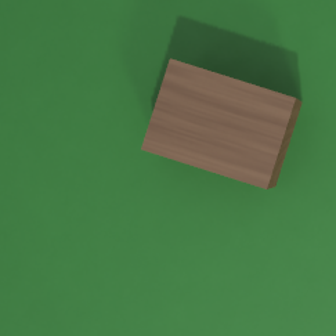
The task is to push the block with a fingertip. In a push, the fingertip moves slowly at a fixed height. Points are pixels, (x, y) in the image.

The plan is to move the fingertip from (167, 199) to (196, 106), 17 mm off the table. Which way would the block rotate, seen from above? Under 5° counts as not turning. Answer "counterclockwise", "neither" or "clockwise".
clockwise
